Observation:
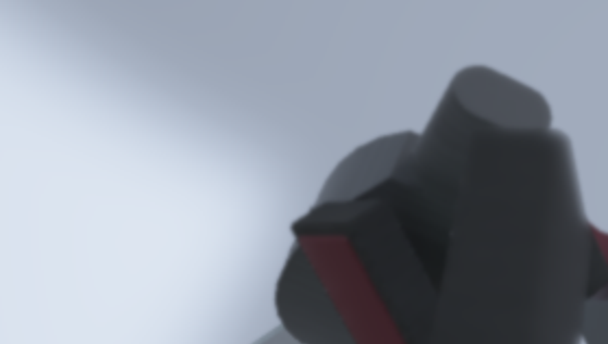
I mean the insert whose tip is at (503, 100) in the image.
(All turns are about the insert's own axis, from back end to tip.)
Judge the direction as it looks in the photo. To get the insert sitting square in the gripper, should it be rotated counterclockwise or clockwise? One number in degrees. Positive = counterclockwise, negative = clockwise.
-29
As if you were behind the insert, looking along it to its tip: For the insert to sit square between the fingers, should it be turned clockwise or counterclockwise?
counterclockwise
